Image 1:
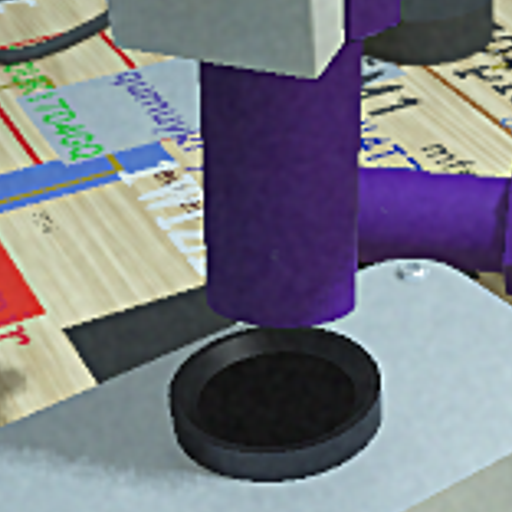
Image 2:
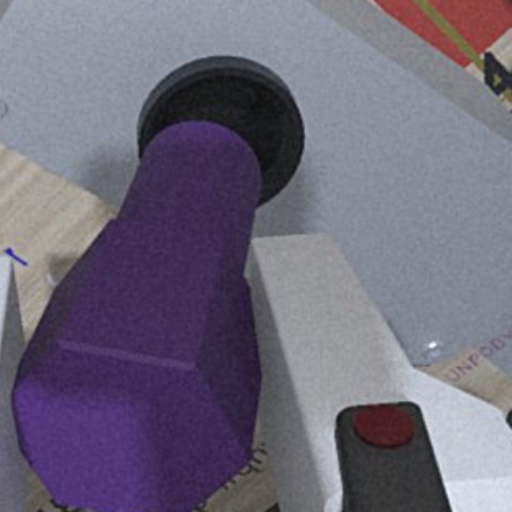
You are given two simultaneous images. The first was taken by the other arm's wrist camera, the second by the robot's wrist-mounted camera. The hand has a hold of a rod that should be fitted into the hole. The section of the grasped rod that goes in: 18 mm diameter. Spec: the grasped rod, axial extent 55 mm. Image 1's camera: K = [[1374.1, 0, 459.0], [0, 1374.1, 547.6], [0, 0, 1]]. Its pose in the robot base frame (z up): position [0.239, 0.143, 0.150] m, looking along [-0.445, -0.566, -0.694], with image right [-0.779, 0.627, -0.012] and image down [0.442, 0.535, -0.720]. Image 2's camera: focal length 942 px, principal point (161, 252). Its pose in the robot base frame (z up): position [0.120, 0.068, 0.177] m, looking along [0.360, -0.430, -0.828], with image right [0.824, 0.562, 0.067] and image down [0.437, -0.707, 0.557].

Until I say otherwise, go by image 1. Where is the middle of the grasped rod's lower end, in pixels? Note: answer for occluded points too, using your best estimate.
(281, 299)
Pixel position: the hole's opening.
(275, 385)
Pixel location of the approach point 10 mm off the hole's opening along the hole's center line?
(266, 317)
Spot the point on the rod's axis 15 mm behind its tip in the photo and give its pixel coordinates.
(281, 175)
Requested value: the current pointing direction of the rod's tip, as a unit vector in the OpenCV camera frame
[-0.06, 0.86, 0.51]
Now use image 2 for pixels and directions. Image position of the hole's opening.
(221, 146)
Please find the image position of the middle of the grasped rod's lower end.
(200, 177)
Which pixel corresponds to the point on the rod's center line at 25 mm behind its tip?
(170, 273)
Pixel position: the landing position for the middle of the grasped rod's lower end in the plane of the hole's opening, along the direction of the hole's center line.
(193, 146)
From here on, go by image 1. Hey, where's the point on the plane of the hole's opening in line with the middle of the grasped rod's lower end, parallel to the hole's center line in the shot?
(289, 365)
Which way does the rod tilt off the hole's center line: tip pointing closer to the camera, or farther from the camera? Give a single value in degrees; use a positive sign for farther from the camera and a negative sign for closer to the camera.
-12.7
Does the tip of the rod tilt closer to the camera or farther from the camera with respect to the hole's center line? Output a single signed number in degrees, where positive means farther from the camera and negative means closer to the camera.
-12.7
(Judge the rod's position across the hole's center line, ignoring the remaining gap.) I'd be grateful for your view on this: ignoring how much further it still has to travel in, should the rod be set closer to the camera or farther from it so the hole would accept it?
closer
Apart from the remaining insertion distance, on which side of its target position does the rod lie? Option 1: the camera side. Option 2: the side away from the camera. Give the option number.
2
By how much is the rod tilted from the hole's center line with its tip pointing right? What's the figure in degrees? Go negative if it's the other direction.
-6.5
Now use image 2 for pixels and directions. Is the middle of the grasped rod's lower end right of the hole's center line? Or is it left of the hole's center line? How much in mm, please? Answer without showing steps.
4 mm left
